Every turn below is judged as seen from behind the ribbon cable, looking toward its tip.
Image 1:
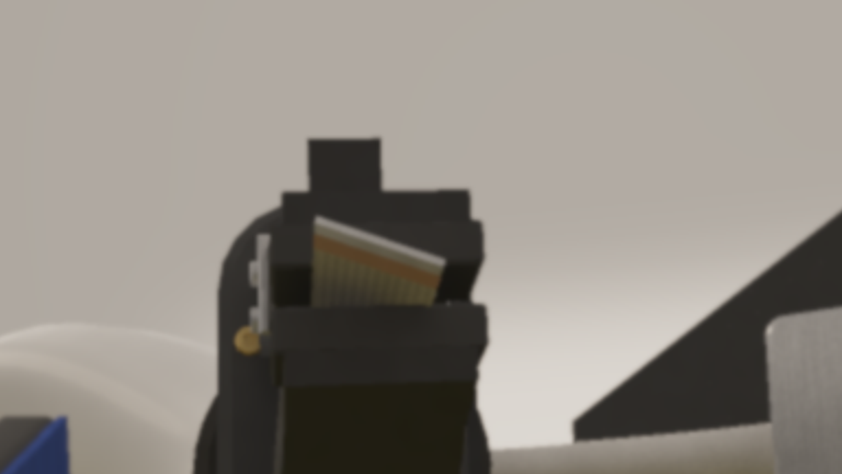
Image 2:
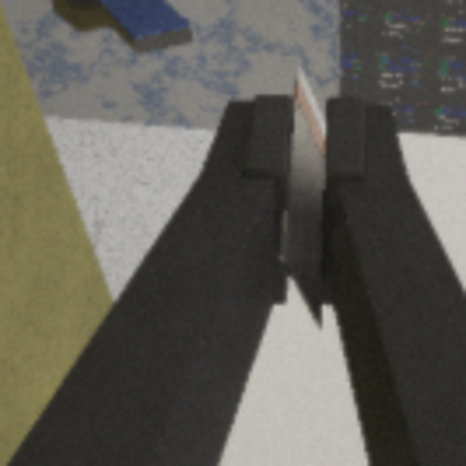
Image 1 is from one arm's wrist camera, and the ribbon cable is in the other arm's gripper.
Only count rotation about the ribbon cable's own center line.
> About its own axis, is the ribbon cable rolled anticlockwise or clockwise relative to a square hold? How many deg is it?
21° anticlockwise
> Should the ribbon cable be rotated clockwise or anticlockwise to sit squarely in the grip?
clockwise
